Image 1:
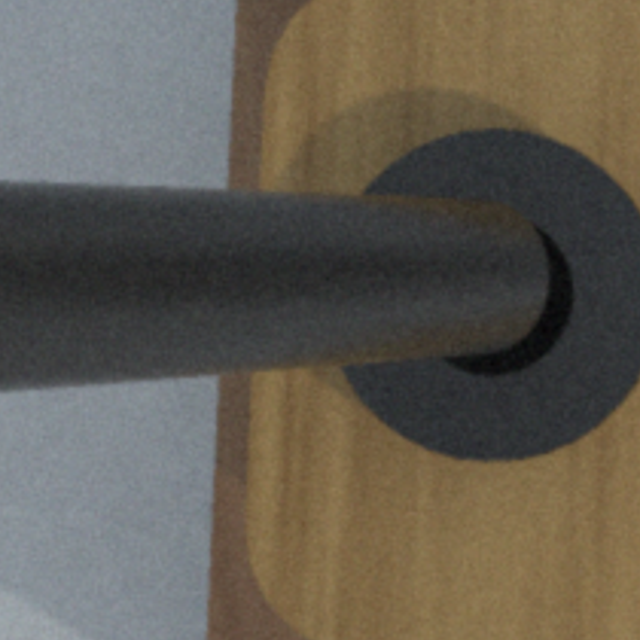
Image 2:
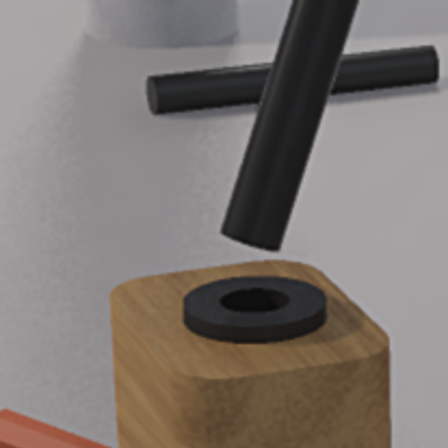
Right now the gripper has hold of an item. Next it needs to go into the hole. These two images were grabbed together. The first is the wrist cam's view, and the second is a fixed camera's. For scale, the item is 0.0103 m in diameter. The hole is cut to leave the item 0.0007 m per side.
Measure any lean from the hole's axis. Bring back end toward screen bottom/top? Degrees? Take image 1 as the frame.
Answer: Toward screen top, 4°
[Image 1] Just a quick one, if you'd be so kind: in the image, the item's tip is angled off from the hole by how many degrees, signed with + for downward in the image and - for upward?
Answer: -4°
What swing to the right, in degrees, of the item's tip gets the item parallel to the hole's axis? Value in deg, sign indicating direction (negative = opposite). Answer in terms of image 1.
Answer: -22
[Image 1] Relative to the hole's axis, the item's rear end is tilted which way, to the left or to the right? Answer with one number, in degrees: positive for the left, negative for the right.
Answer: 22
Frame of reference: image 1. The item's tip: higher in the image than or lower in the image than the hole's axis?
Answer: higher
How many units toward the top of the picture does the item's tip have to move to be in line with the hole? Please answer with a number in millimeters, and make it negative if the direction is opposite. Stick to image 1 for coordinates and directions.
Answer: -0.7
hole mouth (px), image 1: (492, 294)
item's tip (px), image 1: (480, 276)
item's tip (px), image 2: (249, 241)
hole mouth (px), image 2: (254, 300)
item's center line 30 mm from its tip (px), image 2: (305, 65)
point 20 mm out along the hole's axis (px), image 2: (250, 185)
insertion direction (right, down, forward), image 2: [0.00, 0.90, 0.43]
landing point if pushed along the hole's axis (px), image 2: (251, 302)
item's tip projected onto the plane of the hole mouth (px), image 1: (502, 284)
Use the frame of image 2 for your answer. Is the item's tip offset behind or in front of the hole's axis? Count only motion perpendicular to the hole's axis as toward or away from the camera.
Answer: in front
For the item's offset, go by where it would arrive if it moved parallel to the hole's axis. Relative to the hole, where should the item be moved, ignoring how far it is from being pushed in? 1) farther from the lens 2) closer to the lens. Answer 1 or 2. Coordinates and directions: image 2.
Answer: 1
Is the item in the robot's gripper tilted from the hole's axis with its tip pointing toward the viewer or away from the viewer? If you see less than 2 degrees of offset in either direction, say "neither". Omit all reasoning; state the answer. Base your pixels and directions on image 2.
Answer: toward
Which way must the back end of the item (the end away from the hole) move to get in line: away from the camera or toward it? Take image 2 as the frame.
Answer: Toward it
